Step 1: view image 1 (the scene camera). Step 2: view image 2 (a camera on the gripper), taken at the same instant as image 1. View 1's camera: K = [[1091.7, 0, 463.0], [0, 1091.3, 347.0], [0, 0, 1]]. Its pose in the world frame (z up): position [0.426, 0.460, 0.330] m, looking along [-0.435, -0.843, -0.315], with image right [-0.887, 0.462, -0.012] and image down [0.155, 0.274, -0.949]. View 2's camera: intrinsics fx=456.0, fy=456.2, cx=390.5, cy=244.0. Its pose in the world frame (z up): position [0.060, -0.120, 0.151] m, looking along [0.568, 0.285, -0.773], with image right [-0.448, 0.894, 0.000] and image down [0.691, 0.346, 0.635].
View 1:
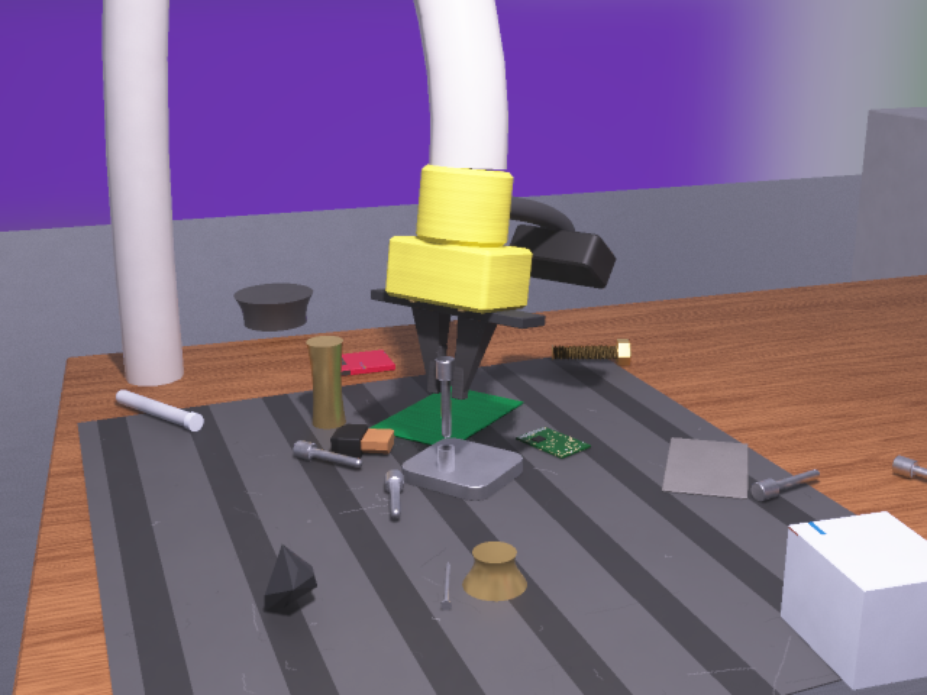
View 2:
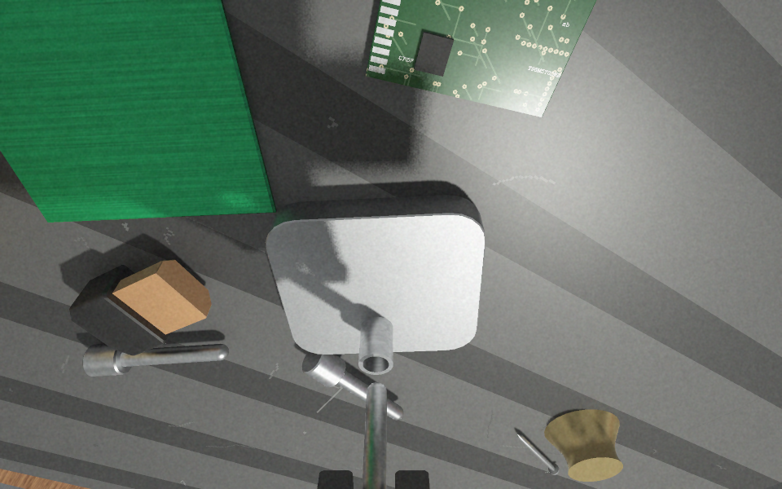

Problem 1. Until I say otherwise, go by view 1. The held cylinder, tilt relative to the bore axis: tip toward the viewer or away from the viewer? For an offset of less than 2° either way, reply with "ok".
ok
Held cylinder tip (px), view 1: [446, 437]
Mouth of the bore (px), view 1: [446, 447]
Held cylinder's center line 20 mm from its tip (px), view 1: [446, 405]
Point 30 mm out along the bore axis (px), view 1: [445, 400]
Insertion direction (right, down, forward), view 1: [0.01, 0.95, 0.31]
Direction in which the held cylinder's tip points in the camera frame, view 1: [0.01, 0.95, 0.32]
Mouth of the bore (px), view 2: [375, 364]
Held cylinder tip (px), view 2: [377, 384]
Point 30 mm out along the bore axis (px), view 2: [372, 468]
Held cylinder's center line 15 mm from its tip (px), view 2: [375, 435]
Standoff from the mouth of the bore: 6.6 mm
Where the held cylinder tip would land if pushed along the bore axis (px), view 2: [377, 364]
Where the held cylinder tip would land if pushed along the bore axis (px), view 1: [446, 447]
